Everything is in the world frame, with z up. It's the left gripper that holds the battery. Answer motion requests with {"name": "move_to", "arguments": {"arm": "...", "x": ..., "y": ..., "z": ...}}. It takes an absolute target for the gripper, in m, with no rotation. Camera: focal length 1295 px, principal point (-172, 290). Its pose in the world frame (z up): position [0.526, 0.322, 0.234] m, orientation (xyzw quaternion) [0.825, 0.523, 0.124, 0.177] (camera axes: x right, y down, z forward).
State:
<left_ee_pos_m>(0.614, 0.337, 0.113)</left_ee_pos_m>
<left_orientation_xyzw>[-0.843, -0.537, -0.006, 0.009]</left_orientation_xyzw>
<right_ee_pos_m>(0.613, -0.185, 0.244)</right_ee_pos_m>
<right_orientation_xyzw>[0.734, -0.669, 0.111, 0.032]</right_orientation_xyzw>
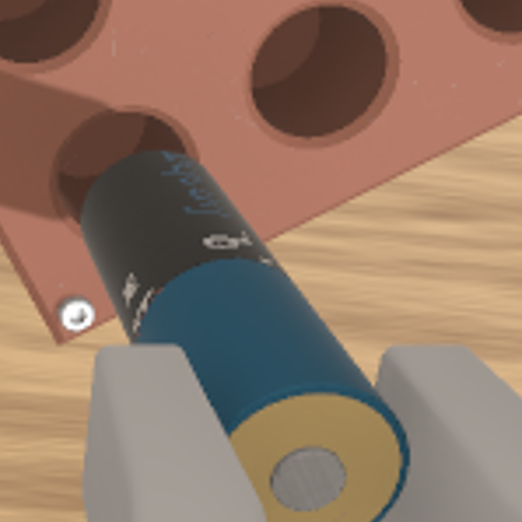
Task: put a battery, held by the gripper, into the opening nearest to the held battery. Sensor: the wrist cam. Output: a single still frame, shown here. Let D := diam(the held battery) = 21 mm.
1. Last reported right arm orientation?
[0.734, -0.669, 0.111, 0.032]
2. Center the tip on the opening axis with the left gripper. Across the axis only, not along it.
{"name": "move_to", "arguments": {"arm": "left", "x": 0.614, "y": 0.337, "z": 0.113}}
